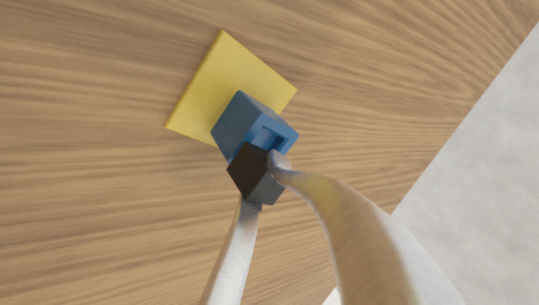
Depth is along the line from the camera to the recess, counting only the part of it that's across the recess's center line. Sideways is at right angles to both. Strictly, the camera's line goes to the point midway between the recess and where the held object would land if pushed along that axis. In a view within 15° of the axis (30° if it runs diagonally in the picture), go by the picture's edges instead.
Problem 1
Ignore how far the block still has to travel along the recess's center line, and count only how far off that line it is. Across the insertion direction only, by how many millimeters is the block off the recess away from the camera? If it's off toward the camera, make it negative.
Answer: -8.2 mm

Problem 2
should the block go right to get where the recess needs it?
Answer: yes

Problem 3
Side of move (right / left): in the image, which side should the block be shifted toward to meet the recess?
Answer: Right
